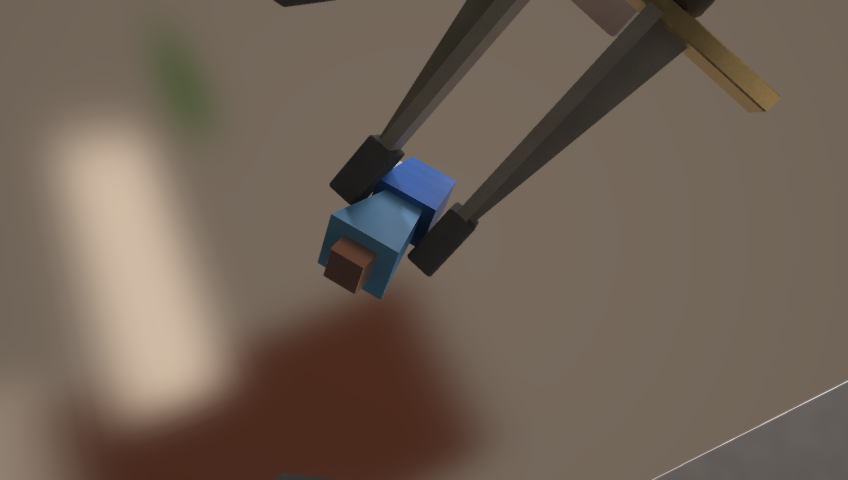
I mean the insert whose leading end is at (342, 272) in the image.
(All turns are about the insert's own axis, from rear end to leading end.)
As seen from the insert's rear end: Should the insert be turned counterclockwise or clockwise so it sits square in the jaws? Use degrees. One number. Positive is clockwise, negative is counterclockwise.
-15
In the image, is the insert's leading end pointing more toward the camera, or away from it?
Toward
